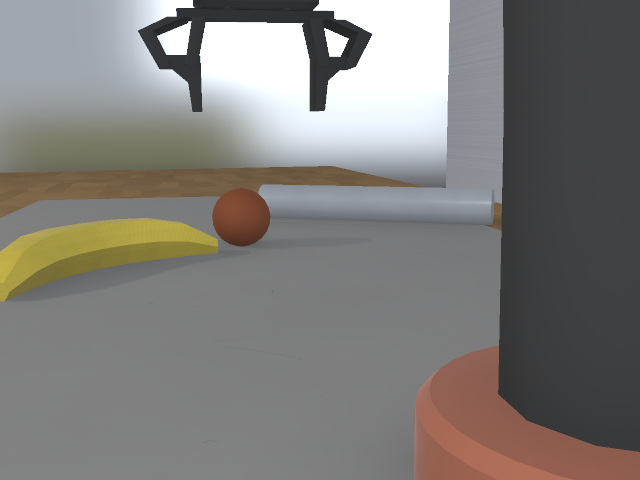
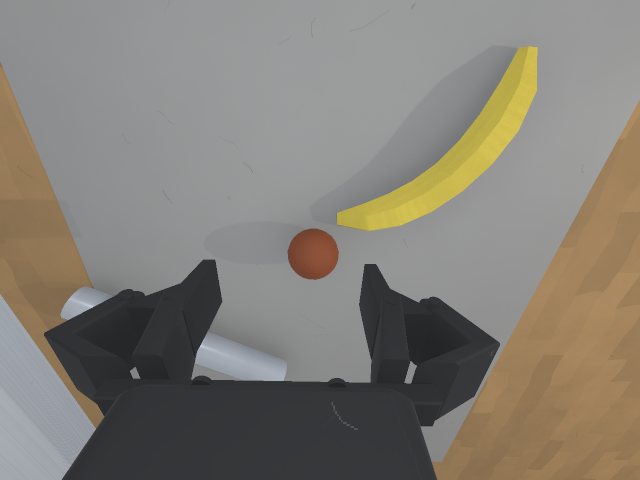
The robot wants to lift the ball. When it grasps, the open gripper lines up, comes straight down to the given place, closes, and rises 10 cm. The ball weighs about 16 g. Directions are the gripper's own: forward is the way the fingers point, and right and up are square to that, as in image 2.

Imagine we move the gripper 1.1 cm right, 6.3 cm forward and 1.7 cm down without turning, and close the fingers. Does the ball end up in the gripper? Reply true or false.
true
